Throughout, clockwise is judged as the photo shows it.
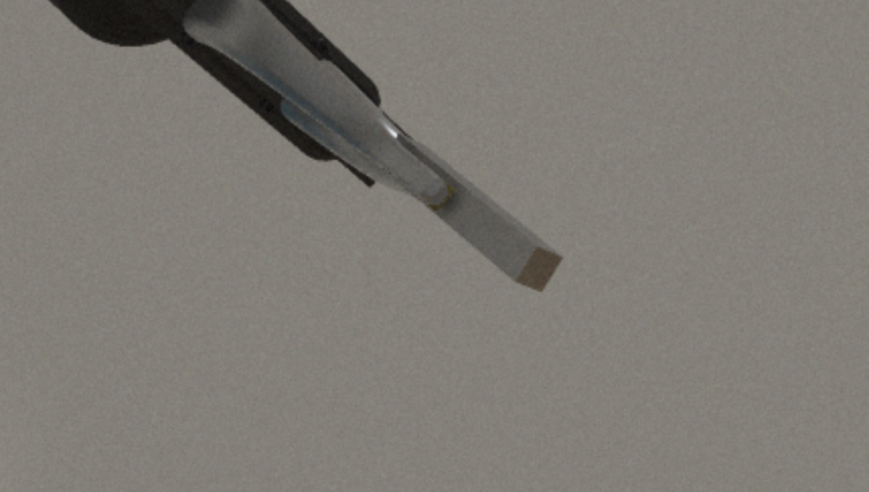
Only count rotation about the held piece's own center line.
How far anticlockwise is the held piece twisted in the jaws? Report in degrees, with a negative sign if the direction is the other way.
13.5
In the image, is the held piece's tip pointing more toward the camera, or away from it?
Toward
